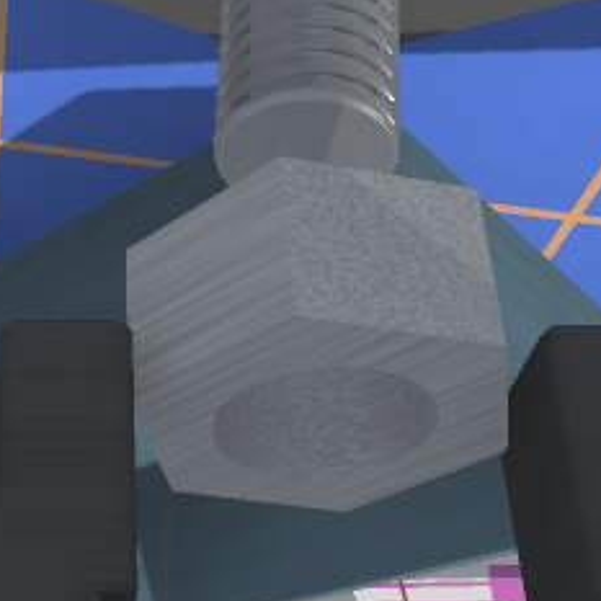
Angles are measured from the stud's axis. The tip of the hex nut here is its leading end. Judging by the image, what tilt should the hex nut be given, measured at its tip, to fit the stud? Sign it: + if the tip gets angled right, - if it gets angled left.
5°
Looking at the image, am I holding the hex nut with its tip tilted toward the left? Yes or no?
Yes
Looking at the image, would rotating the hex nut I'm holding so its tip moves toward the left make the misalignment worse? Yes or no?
Yes
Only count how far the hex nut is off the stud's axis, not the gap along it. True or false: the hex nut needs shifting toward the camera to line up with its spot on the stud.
False
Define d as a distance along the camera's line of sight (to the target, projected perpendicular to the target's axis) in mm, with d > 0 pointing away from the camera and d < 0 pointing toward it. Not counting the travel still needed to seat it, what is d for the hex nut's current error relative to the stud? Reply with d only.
-2.8
